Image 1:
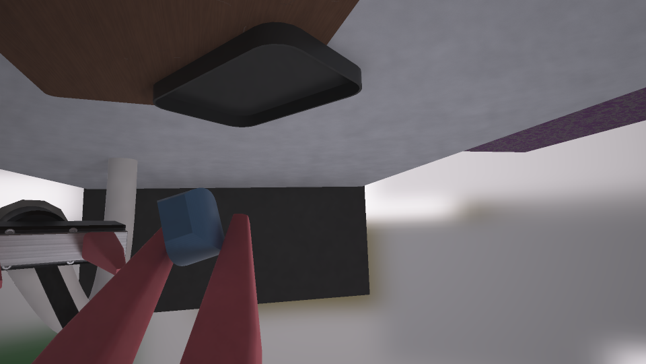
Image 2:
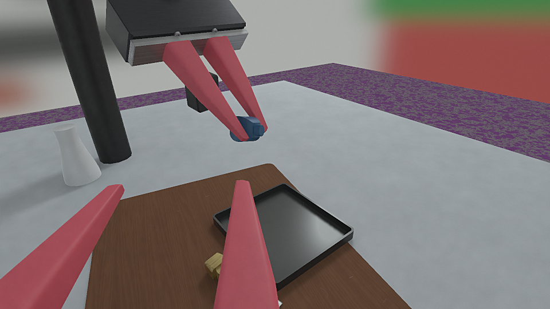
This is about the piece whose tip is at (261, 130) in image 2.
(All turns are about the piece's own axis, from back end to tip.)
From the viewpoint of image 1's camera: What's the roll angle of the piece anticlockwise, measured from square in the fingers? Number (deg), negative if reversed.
+17
